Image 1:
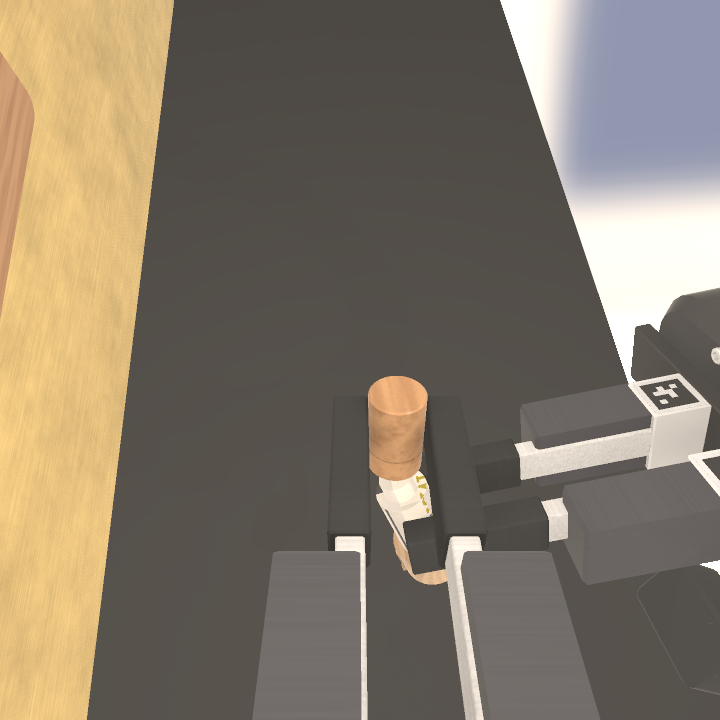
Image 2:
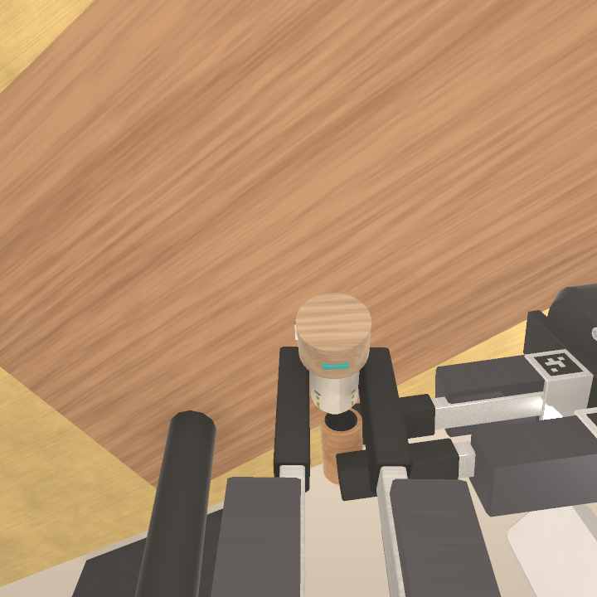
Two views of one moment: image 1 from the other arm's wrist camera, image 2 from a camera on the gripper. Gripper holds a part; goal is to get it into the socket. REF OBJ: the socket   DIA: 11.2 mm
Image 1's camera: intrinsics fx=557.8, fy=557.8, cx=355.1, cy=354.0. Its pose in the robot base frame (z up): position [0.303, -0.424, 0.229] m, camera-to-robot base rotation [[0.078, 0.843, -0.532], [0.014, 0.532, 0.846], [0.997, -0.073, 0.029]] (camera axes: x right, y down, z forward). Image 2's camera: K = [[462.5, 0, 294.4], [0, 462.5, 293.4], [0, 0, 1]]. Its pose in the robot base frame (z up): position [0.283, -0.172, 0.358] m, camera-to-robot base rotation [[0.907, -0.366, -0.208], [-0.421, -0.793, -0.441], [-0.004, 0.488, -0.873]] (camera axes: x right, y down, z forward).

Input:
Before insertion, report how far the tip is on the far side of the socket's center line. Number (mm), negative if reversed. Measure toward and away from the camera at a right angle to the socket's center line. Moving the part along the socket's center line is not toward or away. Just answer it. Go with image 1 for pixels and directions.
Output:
2.0

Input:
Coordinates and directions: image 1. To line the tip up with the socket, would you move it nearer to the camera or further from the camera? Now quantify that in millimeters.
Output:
2.0 mm nearer

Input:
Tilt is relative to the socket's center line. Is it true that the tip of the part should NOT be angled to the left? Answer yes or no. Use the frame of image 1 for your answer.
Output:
yes

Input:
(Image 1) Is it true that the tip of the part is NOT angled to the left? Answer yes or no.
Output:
no

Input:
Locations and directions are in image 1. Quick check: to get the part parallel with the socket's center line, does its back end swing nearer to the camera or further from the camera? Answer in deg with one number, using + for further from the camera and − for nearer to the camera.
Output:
-3

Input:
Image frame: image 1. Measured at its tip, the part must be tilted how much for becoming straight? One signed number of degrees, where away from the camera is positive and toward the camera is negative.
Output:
+3°
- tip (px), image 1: (394, 476)
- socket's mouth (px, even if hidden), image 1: (394, 460)
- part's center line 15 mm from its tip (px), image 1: (410, 507)
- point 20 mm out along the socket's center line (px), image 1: (391, 507)
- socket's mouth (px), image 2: (340, 419)
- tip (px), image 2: (334, 401)
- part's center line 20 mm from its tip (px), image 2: (334, 367)
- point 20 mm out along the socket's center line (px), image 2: (338, 371)
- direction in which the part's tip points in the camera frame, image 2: [0.07, 0.68, 0.73]
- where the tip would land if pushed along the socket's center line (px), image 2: (335, 421)
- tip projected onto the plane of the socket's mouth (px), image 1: (395, 455)
